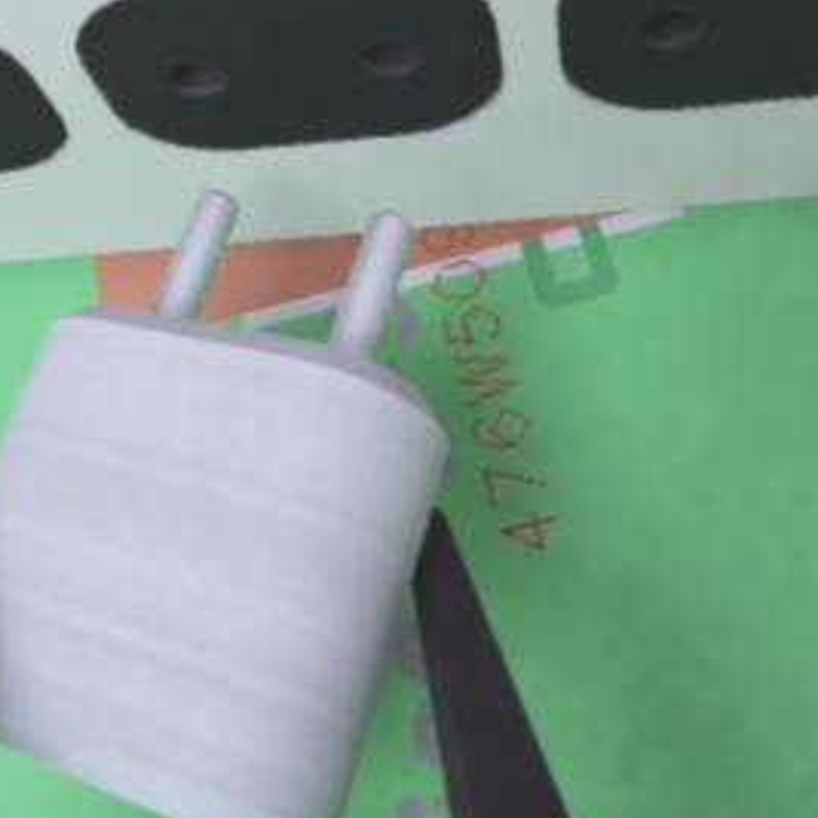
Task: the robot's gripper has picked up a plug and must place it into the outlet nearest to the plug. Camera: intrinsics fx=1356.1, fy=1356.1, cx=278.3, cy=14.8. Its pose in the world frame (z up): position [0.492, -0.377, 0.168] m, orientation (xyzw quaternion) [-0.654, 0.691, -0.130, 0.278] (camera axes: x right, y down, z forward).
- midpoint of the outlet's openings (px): (293,69)
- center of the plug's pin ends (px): (304,208)
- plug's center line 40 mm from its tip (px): (142,651)
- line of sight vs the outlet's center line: 59°
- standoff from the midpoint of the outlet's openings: 12.2 mm
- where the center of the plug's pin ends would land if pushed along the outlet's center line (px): (304,96)
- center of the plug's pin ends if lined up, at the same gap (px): (292,184)

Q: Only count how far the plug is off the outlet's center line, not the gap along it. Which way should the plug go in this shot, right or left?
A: It should go left.

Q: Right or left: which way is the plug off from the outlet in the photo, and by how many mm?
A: Right, 1.1 mm

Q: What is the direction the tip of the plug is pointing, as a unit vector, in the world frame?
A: [0.95, -0.32, -0.02]

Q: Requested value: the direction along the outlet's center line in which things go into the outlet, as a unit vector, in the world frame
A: [1.00, 0.00, 0.00]

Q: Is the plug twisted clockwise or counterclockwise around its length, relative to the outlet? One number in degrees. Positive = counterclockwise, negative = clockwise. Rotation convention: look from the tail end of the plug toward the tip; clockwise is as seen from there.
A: 13

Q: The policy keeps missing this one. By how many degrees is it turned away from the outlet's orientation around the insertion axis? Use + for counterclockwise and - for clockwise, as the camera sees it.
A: 13°

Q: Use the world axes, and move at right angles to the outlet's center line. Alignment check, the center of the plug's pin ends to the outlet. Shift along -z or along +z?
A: +z

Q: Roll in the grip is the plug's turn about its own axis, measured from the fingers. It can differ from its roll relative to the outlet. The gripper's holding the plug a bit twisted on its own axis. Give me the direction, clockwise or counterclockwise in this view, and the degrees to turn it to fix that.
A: Clockwise, 30°

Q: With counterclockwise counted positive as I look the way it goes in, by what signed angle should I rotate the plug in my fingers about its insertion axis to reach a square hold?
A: -30°

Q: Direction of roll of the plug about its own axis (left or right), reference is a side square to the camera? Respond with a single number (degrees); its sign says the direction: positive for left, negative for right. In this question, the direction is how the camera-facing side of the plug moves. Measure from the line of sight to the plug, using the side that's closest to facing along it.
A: 33

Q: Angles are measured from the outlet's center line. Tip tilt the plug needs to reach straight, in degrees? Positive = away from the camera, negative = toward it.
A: +3°

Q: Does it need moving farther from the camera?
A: No.
